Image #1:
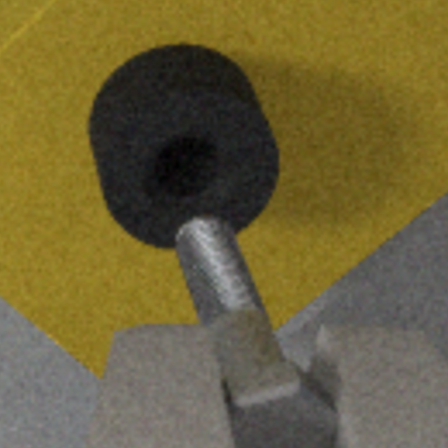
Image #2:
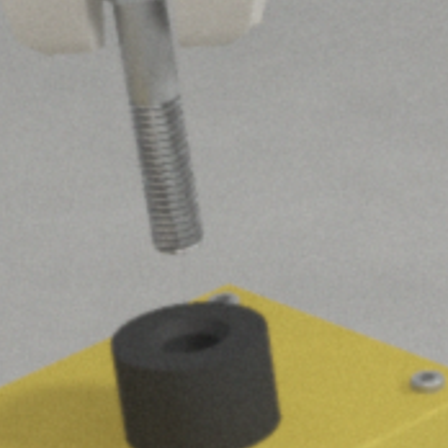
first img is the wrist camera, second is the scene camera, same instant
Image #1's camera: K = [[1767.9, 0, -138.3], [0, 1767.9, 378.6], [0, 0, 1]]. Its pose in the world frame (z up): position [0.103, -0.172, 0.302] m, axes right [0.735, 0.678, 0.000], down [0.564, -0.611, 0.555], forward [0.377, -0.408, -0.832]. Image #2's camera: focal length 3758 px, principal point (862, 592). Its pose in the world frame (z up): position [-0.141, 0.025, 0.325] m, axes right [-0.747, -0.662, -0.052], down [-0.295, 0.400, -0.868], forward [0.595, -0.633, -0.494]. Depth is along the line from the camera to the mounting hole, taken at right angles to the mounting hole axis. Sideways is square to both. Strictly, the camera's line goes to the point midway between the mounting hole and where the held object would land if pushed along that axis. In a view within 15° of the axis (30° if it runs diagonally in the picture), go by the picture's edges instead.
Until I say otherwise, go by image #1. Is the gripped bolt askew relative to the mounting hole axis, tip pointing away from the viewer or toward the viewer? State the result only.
Away
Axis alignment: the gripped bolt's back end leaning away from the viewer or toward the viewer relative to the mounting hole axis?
Toward
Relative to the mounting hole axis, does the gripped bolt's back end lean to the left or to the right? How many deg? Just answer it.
Right, 1°
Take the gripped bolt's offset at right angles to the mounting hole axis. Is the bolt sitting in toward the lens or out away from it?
out
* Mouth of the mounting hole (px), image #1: (190, 173)
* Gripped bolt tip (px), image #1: (204, 241)
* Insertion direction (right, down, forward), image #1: [0.00, -0.56, 0.83]
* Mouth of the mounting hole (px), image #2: (189, 334)
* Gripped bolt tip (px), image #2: (178, 243)
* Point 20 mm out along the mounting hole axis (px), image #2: (164, 174)
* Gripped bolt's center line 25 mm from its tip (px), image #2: (145, 41)
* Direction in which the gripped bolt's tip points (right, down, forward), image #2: [0.05, 0.84, 0.54]
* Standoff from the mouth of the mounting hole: 11 mm
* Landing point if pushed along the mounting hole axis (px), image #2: (191, 327)
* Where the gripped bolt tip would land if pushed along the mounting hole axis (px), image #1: (187, 190)
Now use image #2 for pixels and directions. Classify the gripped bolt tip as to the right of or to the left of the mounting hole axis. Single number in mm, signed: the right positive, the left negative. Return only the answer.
0
